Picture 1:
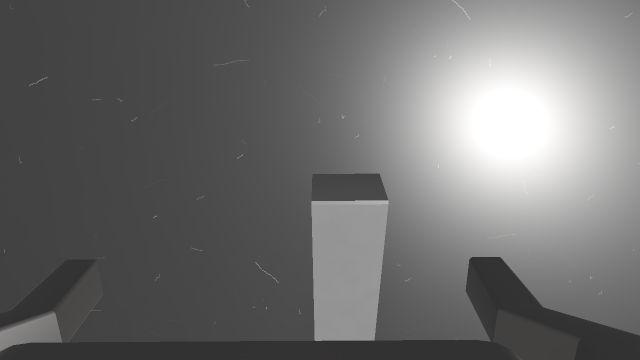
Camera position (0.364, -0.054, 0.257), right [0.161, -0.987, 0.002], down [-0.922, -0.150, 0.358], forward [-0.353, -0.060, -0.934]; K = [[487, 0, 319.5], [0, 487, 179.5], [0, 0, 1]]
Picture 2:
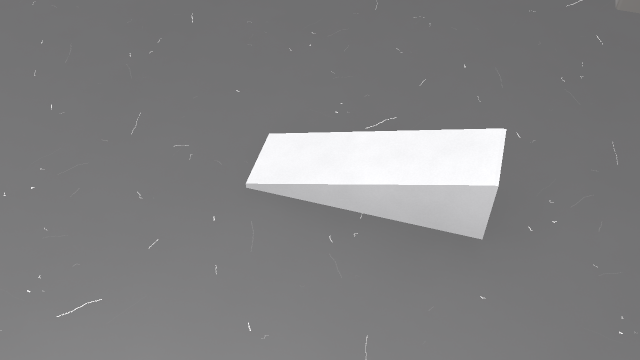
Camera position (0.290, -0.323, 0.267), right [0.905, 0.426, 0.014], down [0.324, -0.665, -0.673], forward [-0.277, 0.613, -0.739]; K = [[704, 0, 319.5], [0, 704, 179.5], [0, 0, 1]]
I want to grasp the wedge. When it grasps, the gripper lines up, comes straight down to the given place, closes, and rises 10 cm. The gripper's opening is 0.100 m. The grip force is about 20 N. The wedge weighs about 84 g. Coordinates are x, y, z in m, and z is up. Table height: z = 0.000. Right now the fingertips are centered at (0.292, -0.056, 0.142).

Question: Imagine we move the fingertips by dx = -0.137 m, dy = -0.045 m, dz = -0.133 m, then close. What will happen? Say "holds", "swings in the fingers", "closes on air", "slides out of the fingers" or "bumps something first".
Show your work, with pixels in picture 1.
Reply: Open fingertips: (260, 357) and (418, 356)
Their height above the table: 0.009 m
Way in: clear.
Between the pads: nothing. They close 0.005 m short of it.
Answer: closes on air

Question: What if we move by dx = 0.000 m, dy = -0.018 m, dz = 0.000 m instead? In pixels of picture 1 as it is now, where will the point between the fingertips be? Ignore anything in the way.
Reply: (349, 285)

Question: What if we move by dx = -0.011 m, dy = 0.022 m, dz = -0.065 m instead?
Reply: (237, 206)

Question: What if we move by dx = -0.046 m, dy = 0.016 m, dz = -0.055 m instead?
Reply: (239, 295)

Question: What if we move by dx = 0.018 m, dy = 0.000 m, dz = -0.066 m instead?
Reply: (301, 144)

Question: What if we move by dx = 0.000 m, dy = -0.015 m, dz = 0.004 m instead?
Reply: (340, 293)

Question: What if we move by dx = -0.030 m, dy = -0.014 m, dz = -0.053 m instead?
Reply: (317, 273)

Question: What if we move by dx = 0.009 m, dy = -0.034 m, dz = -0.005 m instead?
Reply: (410, 255)
